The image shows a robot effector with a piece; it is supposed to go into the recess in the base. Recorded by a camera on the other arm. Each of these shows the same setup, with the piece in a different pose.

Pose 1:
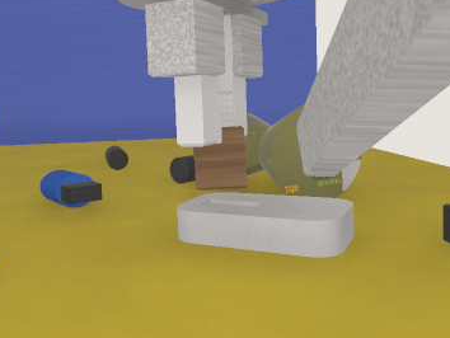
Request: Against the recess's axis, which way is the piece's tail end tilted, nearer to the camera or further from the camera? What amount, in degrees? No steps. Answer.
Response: 3° further
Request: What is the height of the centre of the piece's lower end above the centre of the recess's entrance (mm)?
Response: 7.0

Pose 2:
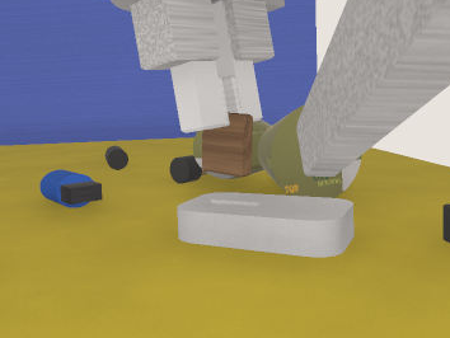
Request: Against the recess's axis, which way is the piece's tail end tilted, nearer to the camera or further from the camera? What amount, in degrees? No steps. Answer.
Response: 4° nearer
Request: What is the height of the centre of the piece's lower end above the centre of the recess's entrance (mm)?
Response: 12.3

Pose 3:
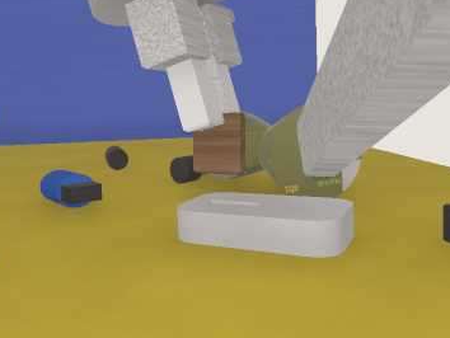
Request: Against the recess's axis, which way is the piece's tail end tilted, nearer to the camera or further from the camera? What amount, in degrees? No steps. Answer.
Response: 1° further
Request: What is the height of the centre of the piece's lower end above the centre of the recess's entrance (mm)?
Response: 12.4

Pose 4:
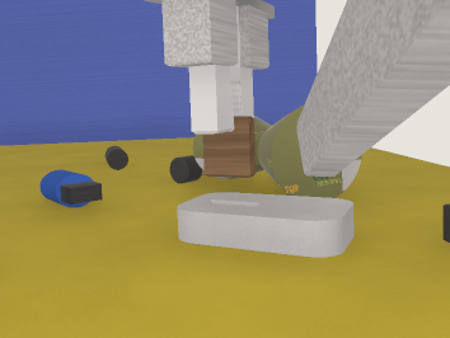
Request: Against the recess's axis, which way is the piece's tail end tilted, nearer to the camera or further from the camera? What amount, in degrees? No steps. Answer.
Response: 0°
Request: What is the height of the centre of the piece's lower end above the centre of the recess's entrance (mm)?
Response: 10.6

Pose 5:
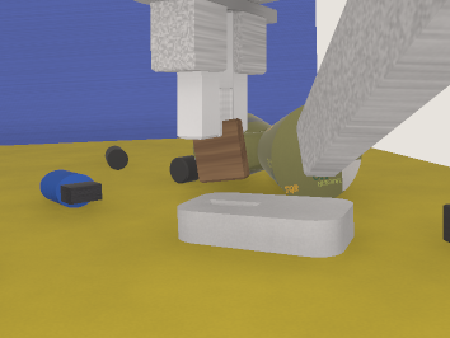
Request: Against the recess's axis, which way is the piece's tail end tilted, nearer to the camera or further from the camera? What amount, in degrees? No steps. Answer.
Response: 2° further
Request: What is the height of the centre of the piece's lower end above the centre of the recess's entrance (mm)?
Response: 9.0

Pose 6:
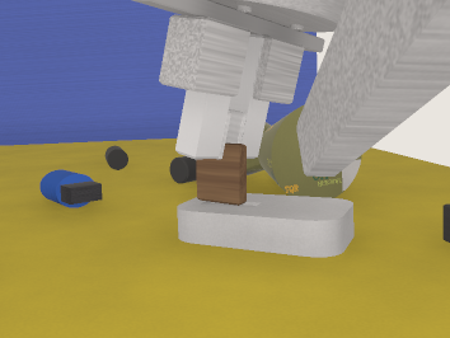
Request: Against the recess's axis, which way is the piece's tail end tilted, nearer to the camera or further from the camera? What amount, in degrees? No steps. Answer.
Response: 2° nearer
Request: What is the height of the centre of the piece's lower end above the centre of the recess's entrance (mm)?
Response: 0.5

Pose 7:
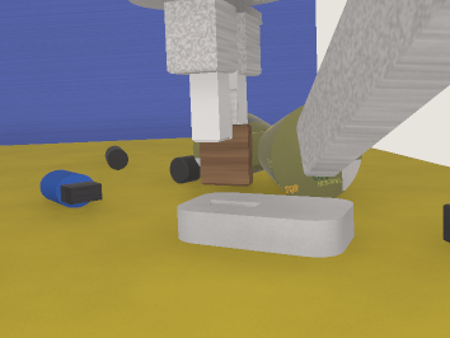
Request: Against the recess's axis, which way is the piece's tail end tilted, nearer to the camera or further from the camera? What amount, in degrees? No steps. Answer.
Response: 0°
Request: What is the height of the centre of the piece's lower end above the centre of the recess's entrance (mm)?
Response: 7.8

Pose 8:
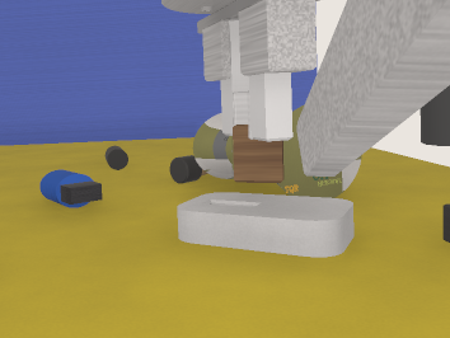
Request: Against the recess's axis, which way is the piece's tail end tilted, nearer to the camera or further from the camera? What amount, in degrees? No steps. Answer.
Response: 1° further
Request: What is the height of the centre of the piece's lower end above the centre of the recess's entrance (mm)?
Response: 6.9
